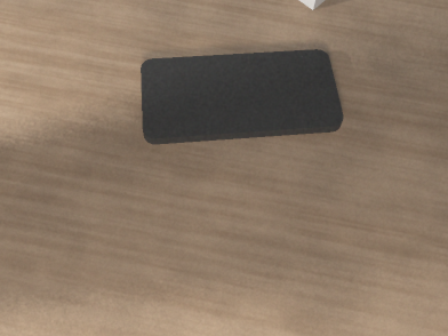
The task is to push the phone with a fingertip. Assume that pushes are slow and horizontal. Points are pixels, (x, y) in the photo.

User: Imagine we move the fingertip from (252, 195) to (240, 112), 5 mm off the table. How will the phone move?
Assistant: It slides along with almost no turn.
